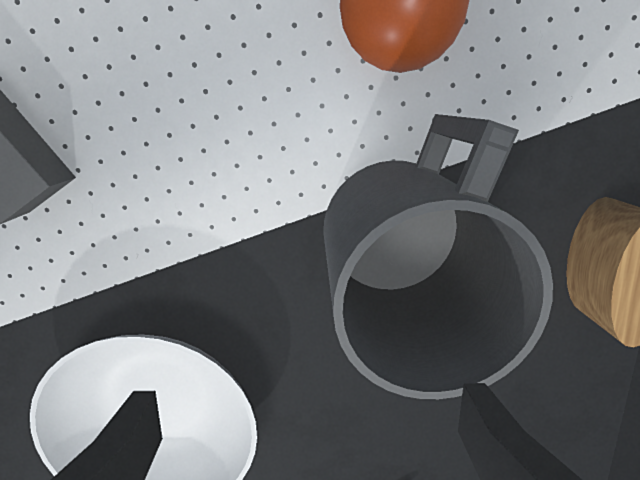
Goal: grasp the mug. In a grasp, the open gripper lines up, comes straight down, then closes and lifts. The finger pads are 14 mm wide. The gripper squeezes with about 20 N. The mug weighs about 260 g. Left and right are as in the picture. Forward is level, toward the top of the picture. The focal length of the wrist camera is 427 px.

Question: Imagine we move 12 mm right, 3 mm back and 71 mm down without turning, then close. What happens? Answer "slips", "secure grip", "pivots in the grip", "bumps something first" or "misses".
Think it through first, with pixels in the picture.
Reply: Open fingertips: [249, 296] and [430, 293]
Their height above the table: 90 mm
Way in: clear.
The fingers overlap it by 13 mm from their tips.
Width at the pads: 3 mm
Once gripped, the pads press on it head-on.
Weight: about 260 g
Center of mass: [412, 243], 42 mm horizontally from the middle of where it's gripped
The pads can hold that.
Answer: secure grip
